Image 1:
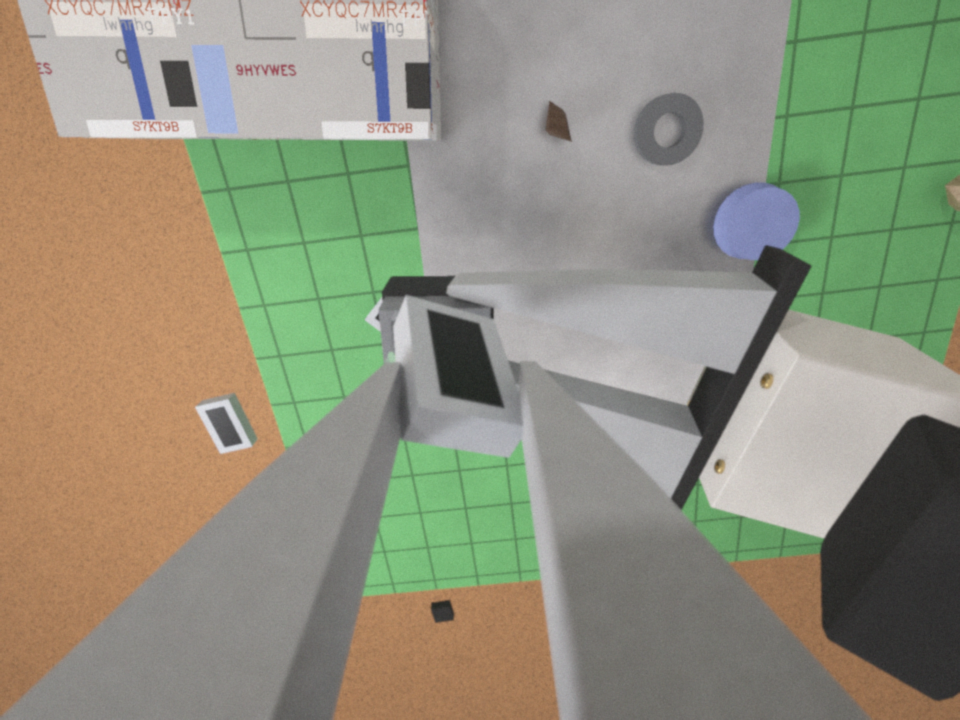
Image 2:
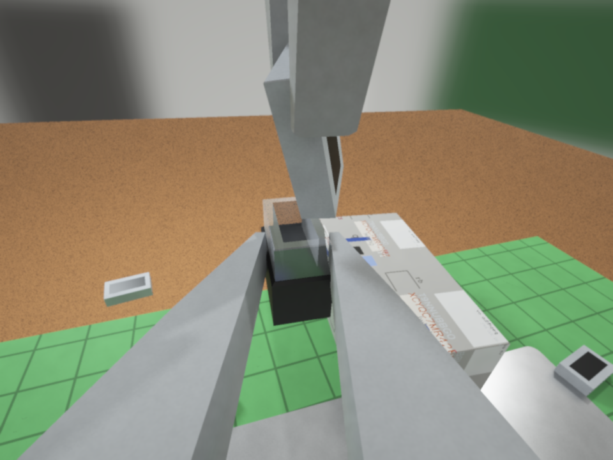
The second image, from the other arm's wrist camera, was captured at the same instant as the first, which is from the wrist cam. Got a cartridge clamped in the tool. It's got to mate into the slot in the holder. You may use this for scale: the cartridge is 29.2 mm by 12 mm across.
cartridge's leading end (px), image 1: (444, 322)
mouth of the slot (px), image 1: (436, 337)
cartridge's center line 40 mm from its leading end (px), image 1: (462, 413)
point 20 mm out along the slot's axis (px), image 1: (431, 362)
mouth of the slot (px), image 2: (293, 219)
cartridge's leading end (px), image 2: (324, 191)
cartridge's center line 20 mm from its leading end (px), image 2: (315, 144)
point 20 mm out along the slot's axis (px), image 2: (294, 172)
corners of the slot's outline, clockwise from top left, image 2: (272, 202), (302, 200), (319, 238), (283, 242)
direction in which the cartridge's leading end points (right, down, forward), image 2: [0.19, 0.68, 0.71]
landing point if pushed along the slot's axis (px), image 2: (322, 221)
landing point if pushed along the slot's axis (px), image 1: (446, 308)
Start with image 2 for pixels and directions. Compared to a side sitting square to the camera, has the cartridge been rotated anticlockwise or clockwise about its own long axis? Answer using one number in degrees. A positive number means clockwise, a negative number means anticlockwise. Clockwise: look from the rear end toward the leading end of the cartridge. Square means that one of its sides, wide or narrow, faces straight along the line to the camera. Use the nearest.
15
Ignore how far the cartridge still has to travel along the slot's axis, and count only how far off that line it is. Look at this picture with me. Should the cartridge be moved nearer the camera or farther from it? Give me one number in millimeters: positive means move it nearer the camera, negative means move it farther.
-1.5 mm
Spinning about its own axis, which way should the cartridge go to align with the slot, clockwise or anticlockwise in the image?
It should go anticlockwise.
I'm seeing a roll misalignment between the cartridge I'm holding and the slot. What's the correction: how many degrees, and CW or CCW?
23° CCW
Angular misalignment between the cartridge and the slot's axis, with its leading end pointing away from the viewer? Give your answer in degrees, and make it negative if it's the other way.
13
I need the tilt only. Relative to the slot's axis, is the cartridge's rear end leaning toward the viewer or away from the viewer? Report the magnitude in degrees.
toward, 13 degrees
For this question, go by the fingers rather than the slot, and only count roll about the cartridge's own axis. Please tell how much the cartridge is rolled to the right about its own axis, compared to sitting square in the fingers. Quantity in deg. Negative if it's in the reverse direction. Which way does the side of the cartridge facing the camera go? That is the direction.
-25
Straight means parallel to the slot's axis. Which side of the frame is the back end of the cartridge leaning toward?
Left
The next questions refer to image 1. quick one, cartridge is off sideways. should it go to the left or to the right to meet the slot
to the left
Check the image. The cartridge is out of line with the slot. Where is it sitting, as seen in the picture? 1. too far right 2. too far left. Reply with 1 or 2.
1
